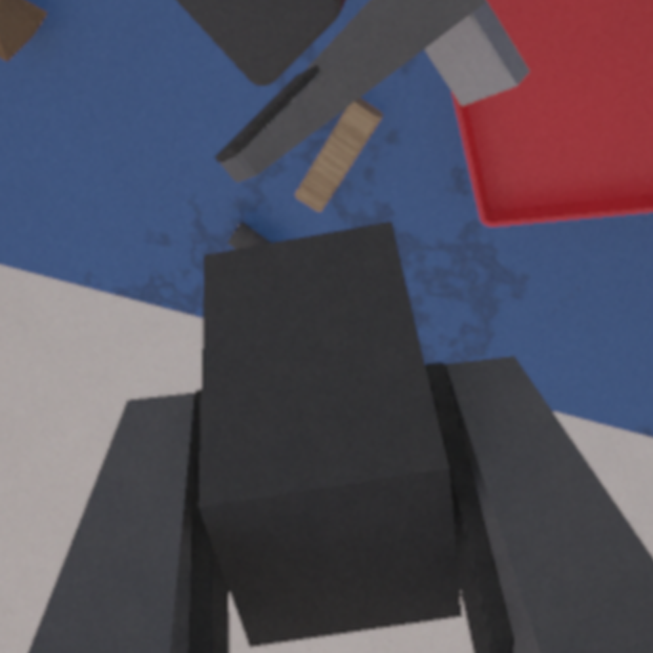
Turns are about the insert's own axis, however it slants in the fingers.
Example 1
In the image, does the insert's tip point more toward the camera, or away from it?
away
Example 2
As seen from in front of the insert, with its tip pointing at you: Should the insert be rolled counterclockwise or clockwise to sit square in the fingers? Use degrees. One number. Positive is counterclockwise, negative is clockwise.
4.0
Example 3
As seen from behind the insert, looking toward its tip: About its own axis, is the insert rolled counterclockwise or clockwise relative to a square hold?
counterclockwise
